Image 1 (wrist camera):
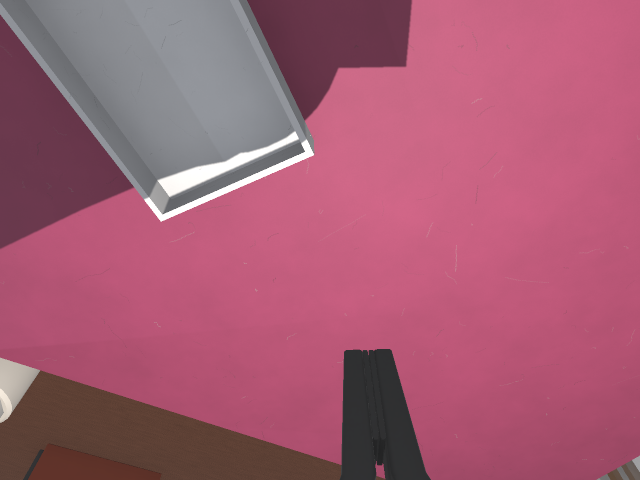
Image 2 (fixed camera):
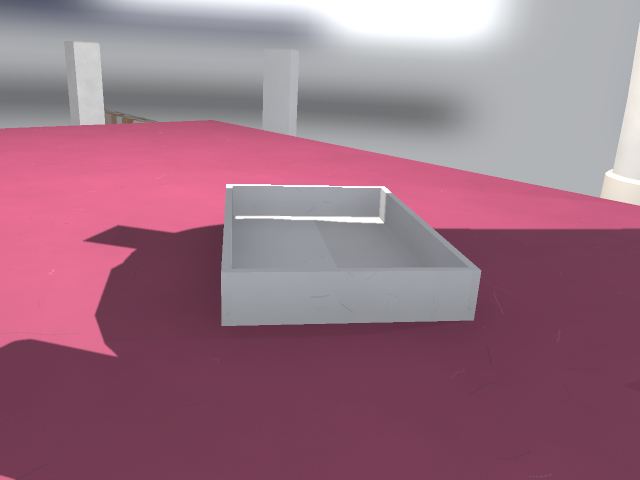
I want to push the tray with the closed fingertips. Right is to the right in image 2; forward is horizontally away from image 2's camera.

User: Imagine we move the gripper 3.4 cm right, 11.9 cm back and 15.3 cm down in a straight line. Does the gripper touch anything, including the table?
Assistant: No
